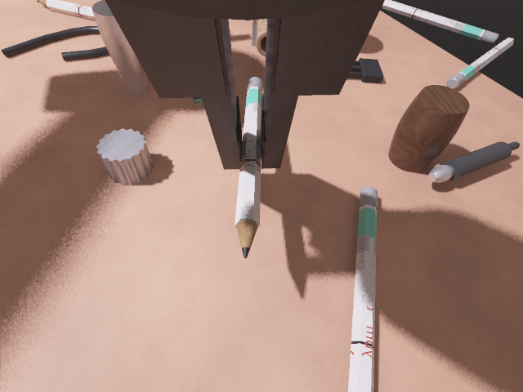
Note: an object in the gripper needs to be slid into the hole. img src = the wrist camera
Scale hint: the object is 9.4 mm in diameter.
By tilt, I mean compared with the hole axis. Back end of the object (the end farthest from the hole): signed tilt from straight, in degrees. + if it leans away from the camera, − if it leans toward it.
-7°

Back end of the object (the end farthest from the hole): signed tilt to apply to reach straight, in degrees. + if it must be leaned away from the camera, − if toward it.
7°

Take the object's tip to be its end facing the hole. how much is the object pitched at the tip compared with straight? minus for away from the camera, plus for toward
-7°

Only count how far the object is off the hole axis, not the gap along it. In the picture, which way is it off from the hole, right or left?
left
